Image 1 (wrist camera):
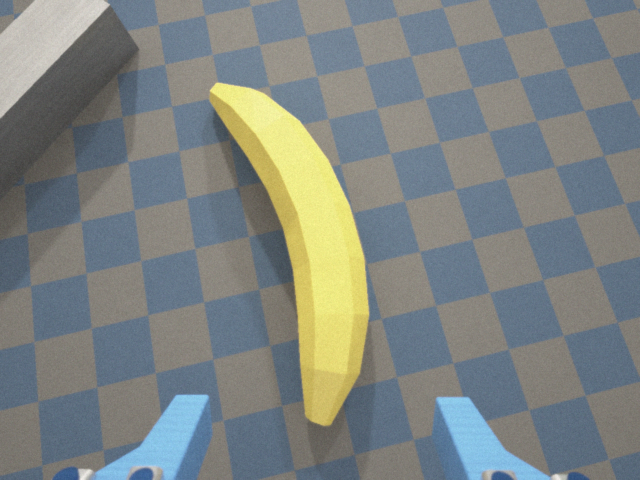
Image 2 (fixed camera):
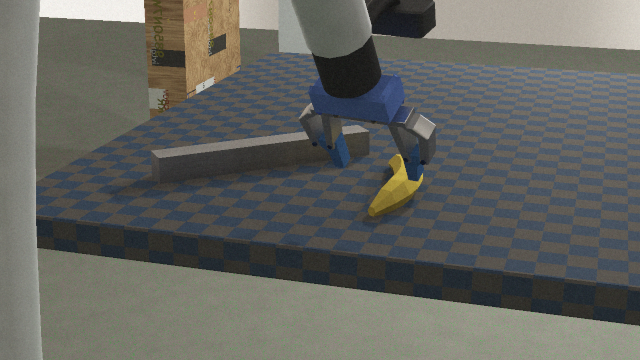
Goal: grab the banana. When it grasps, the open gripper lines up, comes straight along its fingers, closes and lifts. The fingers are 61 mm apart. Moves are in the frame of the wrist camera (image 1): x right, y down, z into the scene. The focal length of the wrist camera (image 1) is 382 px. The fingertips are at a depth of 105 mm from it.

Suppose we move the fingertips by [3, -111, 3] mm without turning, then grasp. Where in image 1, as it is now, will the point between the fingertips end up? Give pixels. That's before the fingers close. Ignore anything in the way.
[332, 16]

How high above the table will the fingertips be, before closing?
63 mm

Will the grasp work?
No
